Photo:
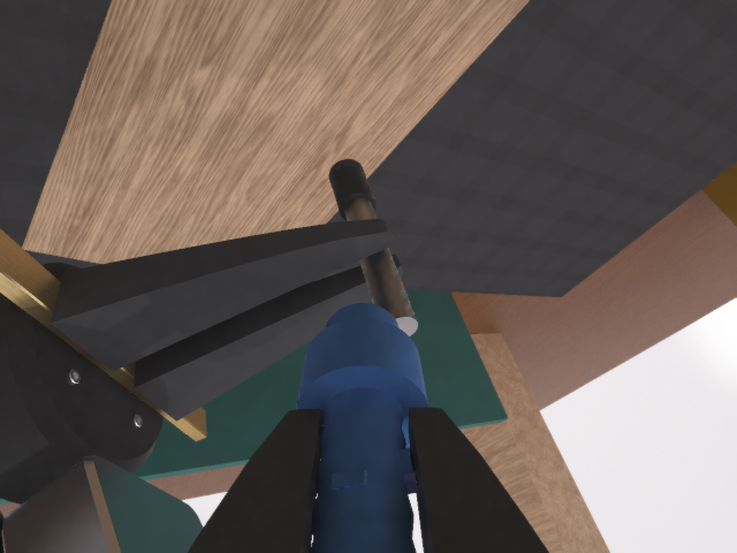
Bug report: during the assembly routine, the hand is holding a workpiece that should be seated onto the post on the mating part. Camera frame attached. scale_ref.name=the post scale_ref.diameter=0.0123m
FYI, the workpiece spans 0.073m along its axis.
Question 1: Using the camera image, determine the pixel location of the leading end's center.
(362, 334)
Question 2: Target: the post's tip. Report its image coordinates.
(400, 329)
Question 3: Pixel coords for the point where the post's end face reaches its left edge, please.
(382, 334)
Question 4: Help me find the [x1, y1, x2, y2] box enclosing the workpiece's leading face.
[324, 302, 399, 364]
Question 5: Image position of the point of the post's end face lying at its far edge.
(402, 339)
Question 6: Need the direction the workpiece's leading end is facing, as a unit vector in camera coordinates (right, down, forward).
[-0.01, -0.47, 0.88]
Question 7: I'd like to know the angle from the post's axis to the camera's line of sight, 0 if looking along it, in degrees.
54.4 degrees
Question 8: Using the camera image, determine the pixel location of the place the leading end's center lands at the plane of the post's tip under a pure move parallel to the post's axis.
(359, 324)
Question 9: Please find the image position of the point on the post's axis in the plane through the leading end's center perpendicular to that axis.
(403, 339)
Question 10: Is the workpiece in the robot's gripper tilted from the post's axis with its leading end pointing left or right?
right
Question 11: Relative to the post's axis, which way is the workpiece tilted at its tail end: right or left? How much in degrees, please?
left, 7.7 degrees
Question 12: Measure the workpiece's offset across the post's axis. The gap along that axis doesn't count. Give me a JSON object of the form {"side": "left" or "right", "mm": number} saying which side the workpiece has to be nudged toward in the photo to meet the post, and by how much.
{"side": "right", "mm": 12.0}
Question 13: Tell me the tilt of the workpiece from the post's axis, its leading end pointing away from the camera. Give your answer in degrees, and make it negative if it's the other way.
+19.5
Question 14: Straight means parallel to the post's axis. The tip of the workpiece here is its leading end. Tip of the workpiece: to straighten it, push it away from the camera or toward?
Toward
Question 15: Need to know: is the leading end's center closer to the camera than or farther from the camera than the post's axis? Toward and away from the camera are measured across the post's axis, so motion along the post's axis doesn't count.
closer
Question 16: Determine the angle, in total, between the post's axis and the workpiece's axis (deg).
20.9 degrees
